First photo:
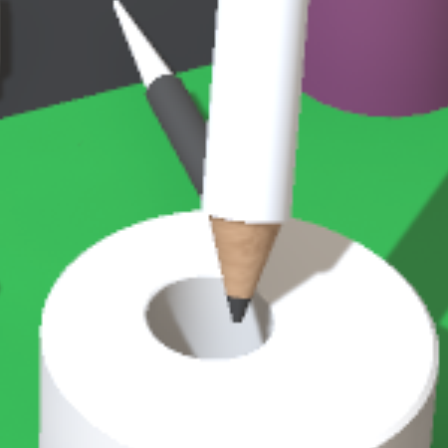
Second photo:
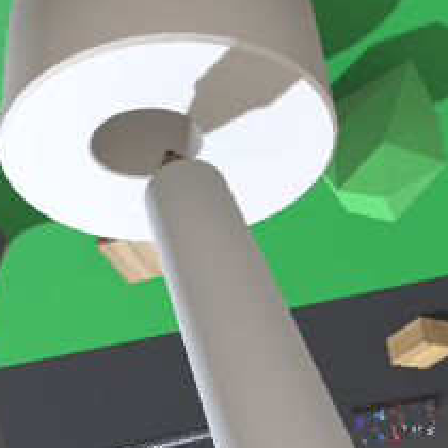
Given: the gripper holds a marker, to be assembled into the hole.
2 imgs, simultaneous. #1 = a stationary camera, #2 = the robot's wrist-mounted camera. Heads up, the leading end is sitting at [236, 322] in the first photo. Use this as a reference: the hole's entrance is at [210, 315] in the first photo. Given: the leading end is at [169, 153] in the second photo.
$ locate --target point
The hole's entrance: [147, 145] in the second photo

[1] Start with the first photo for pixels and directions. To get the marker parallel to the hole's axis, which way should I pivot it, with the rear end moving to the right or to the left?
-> Left
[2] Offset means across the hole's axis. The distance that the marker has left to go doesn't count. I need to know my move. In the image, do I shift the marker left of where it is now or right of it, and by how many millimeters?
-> Left of it, 5.0 mm
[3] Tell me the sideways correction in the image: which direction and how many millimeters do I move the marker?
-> Left, 5.0 mm
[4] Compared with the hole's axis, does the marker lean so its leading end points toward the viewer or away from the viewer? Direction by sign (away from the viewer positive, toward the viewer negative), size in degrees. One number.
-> -29
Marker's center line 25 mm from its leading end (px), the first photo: [247, 190]
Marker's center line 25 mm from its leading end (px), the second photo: [190, 208]
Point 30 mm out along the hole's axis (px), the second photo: [154, 268]
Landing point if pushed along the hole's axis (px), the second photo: [169, 151]
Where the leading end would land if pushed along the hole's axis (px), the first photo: [236, 324]
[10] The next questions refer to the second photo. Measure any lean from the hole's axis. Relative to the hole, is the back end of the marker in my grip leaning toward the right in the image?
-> Yes
